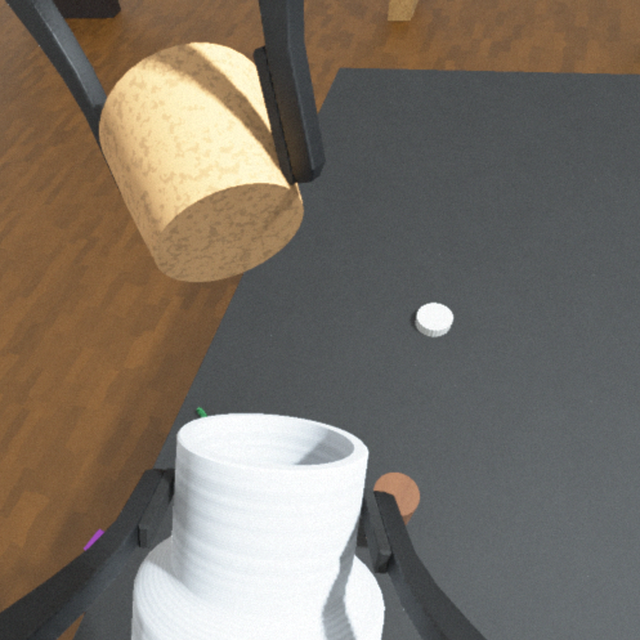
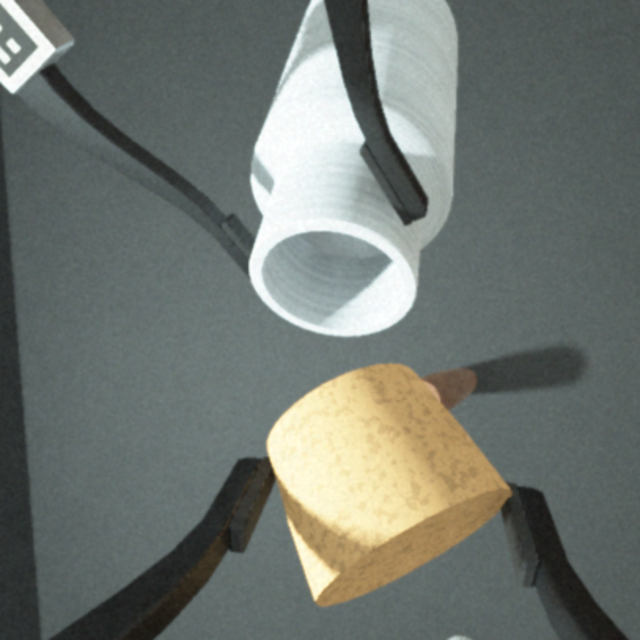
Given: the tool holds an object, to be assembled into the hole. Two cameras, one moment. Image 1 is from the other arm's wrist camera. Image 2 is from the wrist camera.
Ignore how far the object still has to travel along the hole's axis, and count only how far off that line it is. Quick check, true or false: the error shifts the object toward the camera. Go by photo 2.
True
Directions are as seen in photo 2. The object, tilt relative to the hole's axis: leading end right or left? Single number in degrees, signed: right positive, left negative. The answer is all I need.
-33
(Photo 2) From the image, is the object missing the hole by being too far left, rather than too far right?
No
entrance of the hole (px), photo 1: (272, 436)
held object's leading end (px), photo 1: (230, 239)
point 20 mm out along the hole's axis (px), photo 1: (281, 338)
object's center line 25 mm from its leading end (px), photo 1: (188, 131)
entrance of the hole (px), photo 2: (332, 285)
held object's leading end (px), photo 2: (345, 417)
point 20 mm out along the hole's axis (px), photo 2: (318, 357)
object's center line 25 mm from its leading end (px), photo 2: (415, 546)
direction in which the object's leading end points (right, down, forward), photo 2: [-0.45, -0.75, 0.48]
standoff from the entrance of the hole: 37.5 mm
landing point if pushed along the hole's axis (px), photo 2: (368, 264)
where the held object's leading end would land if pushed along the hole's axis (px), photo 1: (217, 433)
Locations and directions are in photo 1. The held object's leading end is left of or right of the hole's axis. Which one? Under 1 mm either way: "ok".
left
